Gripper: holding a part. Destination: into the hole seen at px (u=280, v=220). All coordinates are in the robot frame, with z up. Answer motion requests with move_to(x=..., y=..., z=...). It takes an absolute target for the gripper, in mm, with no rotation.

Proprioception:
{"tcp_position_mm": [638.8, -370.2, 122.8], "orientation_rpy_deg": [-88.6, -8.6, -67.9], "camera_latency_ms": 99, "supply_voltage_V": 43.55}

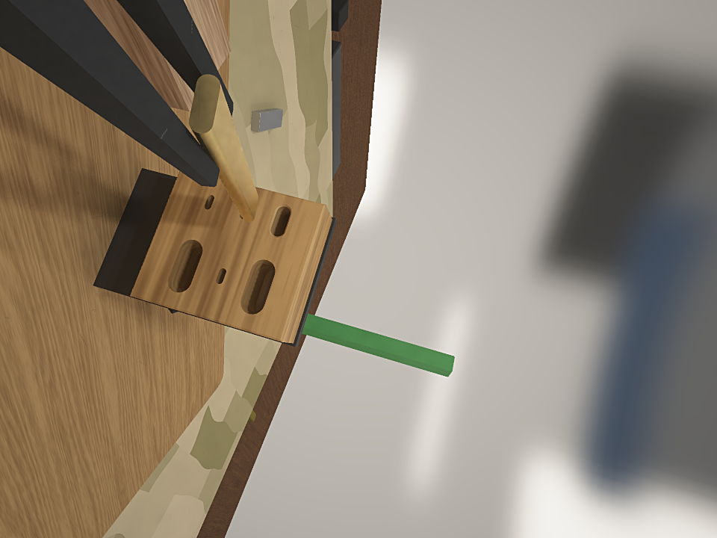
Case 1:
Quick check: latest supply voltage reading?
43.55 V
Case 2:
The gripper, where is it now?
[638.8, -370.2, 122.8]
